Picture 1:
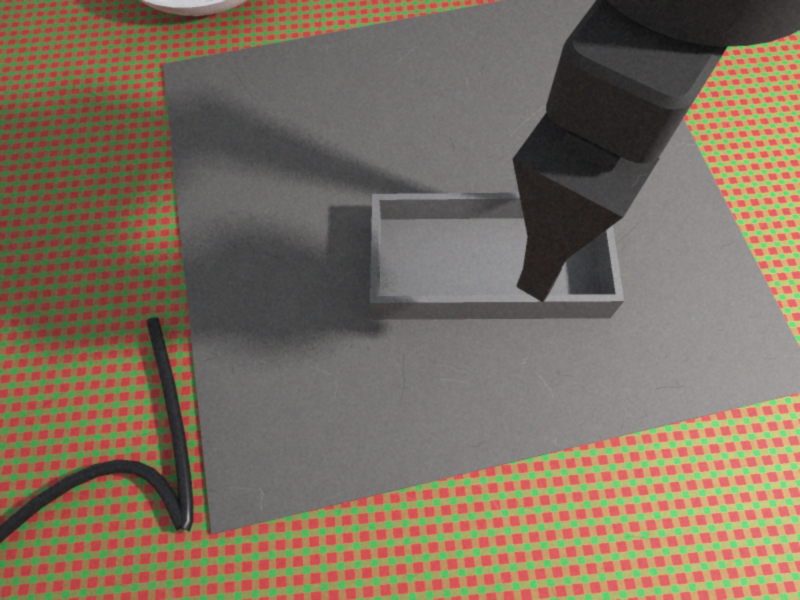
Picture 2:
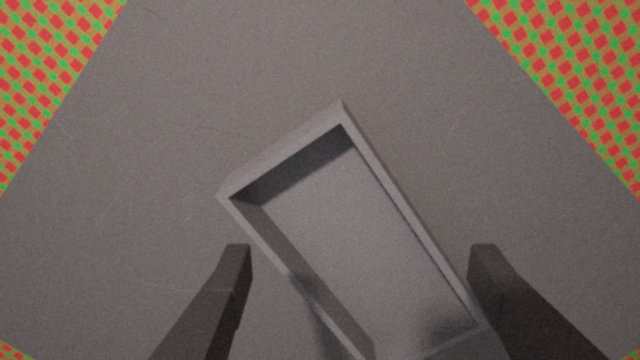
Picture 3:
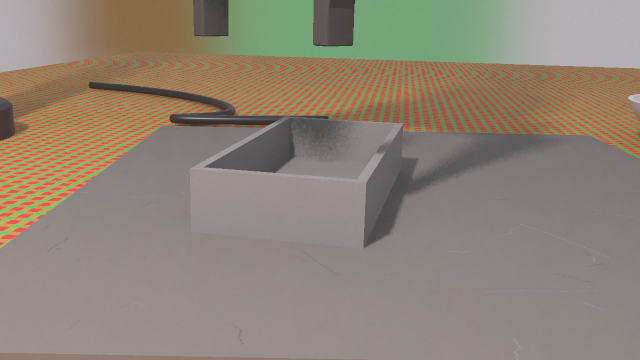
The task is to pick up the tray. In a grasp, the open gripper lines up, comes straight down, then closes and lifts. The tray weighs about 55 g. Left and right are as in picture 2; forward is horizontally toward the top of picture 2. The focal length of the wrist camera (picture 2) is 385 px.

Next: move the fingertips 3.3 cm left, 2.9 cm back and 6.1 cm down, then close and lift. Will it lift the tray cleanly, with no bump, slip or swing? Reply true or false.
true

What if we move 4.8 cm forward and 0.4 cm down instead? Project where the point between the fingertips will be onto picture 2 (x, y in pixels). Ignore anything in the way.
(364, 113)

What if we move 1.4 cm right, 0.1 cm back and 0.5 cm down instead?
(399, 254)
